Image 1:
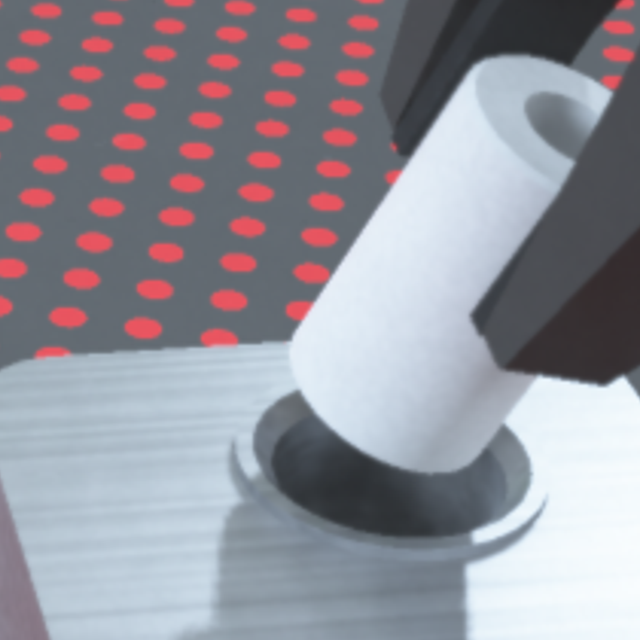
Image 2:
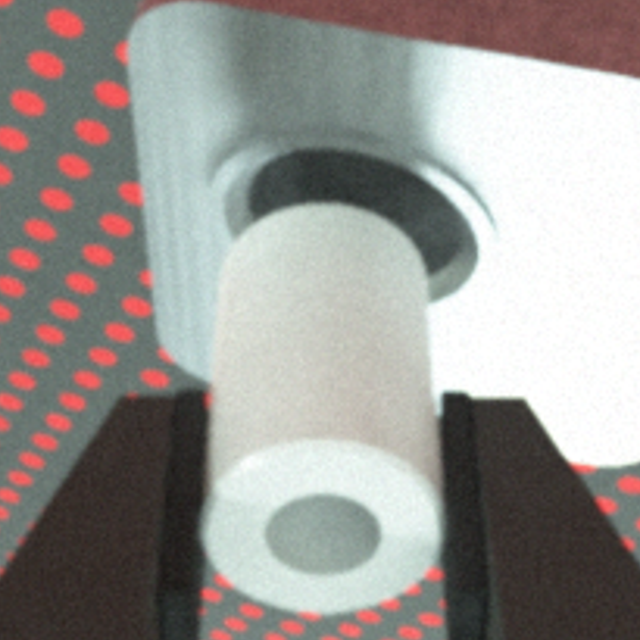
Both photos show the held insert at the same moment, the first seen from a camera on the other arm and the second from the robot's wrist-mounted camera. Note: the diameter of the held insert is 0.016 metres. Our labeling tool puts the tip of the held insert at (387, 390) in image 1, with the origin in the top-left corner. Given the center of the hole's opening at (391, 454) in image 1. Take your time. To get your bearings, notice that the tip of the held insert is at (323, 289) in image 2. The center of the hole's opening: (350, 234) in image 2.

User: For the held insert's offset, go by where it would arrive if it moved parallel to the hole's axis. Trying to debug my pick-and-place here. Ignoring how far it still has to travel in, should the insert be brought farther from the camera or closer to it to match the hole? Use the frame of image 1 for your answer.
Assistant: Closer
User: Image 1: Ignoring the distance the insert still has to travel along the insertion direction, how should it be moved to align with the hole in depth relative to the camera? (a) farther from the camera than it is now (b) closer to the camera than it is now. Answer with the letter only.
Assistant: b
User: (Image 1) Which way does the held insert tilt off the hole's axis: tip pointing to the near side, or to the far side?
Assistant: far side
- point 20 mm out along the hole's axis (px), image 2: (290, 453)
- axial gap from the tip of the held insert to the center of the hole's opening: 0.51 cm
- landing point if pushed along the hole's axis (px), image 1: (378, 447)
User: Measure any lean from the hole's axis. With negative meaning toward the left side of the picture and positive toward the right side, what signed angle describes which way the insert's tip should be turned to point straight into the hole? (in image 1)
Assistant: +21.4°
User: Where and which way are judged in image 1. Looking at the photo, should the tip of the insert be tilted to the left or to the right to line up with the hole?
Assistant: To the right.
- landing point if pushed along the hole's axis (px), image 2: (337, 237)
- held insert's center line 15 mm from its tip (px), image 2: (323, 420)
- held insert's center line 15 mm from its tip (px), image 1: (491, 247)
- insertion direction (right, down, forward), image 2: [0.22, -0.81, 0.54]
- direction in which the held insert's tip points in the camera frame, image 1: [-0.35, 0.68, 0.64]
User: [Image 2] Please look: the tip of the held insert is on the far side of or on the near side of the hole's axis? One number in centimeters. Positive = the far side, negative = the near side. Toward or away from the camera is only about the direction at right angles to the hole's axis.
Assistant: 0.08
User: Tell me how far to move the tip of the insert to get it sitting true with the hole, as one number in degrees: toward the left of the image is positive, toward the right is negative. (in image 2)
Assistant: -9.5°
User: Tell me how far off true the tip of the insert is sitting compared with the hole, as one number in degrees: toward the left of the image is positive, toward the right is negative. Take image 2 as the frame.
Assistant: 9.5°
